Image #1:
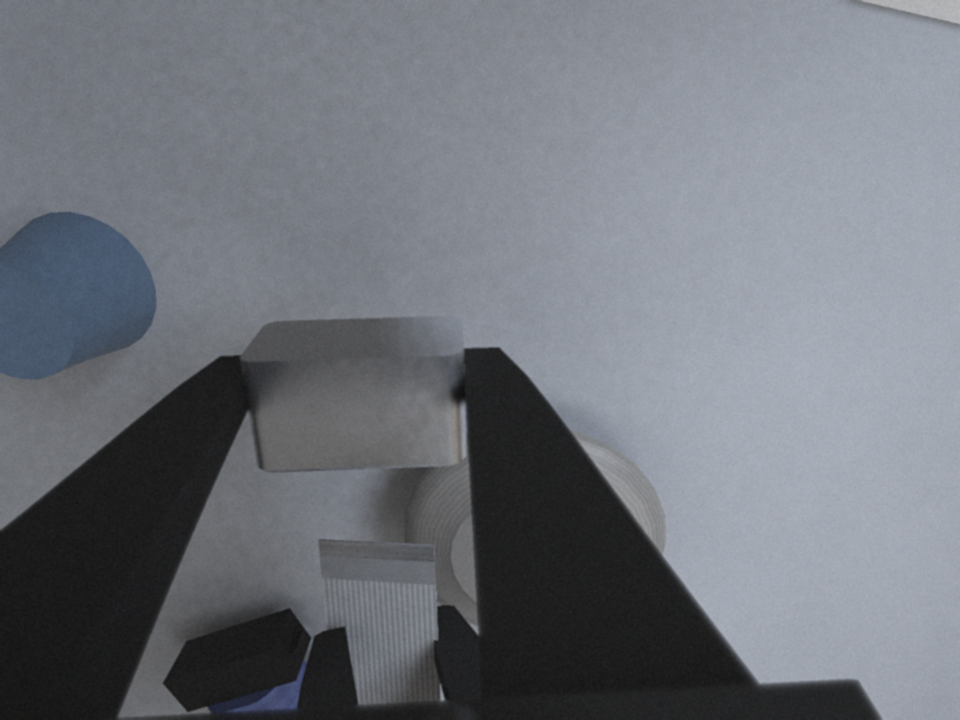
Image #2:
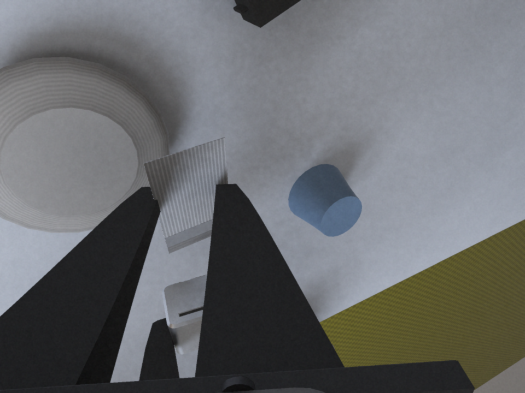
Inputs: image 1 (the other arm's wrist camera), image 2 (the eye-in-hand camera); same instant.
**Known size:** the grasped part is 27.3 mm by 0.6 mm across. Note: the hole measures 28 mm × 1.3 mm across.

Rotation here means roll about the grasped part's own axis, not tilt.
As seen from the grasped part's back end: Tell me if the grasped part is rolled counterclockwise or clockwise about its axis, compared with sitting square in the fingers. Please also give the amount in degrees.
Counterclockwise, 26°

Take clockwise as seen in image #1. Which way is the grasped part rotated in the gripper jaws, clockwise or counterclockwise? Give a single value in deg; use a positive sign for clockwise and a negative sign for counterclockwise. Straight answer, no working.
26

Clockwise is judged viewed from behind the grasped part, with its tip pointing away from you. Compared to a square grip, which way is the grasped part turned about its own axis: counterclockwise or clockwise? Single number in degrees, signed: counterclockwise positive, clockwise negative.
26
